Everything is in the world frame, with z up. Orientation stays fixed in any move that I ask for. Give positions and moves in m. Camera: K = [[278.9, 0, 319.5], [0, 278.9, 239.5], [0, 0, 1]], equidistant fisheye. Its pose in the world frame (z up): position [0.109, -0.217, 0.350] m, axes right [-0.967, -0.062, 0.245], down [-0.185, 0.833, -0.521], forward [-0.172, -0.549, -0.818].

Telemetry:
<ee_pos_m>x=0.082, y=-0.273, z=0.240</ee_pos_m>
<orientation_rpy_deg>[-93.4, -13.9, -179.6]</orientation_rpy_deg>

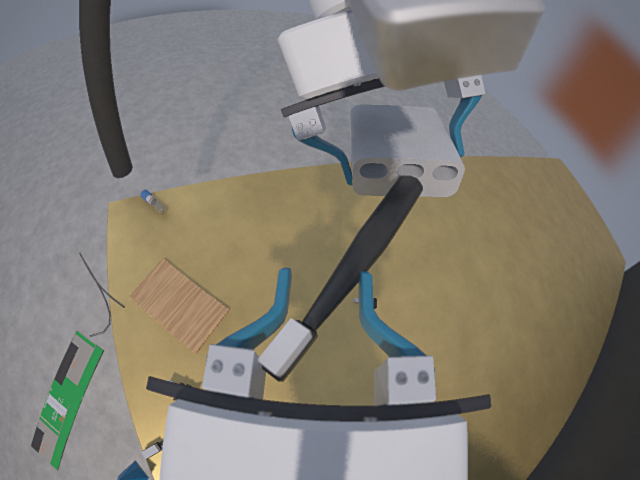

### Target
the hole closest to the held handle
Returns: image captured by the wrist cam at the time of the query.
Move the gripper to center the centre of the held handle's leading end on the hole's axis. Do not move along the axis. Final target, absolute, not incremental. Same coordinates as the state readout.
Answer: x=0.082, y=-0.273, z=0.240
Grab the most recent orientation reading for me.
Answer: [-93.4, -13.9, -179.6]
